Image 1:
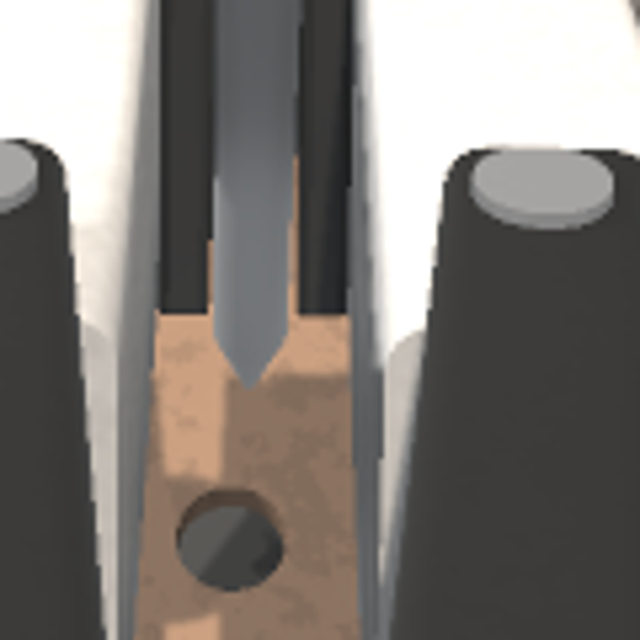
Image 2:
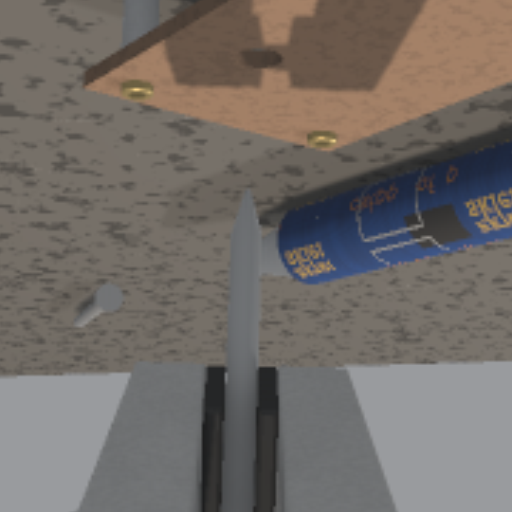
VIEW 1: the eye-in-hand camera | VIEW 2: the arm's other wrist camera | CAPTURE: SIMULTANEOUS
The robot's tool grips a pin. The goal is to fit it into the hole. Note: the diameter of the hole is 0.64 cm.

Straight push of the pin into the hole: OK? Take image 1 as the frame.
Yes. It's lined up and straight, so guide it straight in.
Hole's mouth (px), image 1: [231, 538]
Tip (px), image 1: [248, 384]
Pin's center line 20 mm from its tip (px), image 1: [253, 181]
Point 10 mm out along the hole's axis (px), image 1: [232, 453]
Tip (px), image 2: [248, 189]
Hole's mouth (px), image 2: [258, 58]
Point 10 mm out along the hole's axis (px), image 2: [256, 132]
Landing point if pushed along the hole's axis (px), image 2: [251, 58]
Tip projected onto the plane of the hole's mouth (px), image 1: [246, 538]
